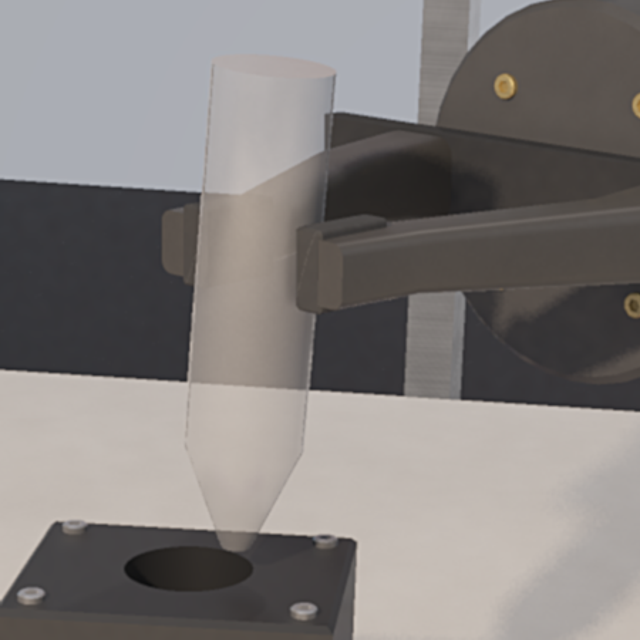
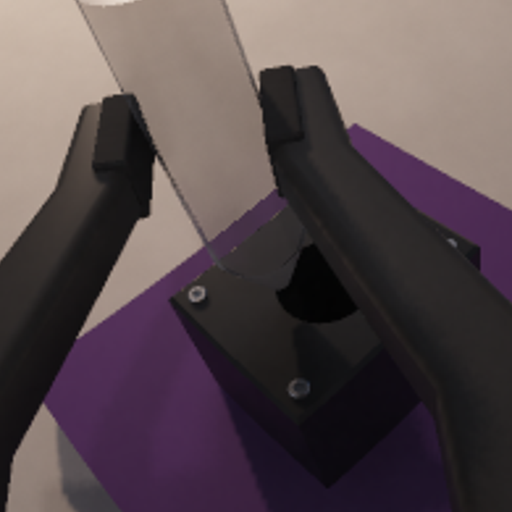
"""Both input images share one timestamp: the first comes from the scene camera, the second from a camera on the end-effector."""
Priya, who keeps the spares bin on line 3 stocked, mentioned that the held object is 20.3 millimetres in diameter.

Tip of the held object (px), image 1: (235, 545)
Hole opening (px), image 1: (188, 568)
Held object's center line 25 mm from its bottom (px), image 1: (246, 408)
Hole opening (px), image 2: (324, 280)
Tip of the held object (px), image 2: (278, 280)
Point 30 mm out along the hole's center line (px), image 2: (303, 199)
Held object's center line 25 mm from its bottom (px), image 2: (247, 214)
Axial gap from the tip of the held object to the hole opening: 0.63 cm
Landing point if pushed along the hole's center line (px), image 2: (283, 295)
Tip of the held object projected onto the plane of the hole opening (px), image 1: (234, 579)
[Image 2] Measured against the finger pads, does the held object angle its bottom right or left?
Right
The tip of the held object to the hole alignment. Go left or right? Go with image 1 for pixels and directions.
Left
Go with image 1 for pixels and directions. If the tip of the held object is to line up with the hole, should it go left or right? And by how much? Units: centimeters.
0.80 cm left
